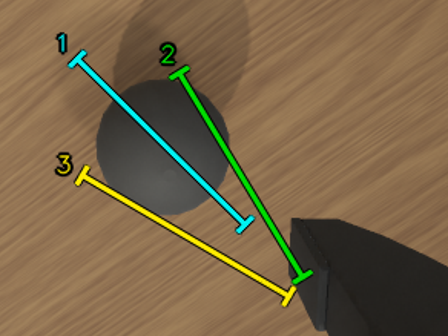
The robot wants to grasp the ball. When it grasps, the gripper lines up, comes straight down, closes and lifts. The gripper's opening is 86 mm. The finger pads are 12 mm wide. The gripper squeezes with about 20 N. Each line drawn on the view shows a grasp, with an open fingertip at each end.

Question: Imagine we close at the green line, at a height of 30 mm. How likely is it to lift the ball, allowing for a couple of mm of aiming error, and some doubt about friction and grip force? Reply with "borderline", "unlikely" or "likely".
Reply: unlikely
